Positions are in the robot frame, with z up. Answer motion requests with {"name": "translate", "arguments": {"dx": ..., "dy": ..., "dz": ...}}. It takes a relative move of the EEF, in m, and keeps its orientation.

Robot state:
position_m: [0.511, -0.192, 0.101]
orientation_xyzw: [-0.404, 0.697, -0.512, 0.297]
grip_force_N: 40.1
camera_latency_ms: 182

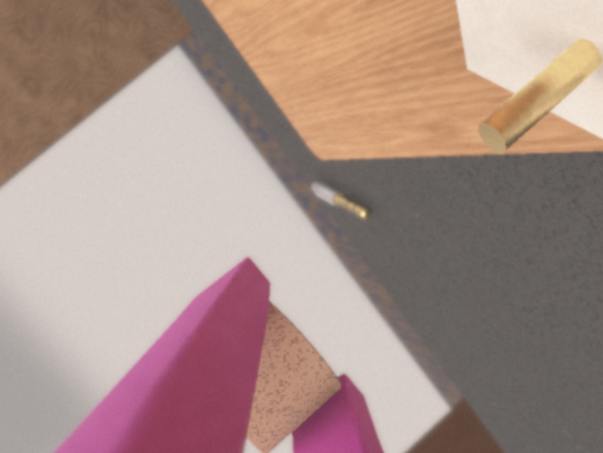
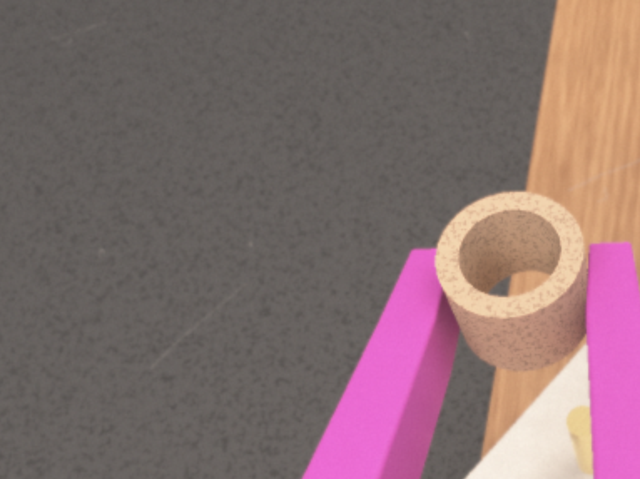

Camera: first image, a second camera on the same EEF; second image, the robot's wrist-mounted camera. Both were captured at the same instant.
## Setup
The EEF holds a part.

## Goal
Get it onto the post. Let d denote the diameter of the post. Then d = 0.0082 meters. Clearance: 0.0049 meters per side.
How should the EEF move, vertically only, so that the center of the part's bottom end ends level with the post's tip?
{"name": "translate", "arguments": {"dx": 0.000, "dy": 0.000, "dz": -0.062}}
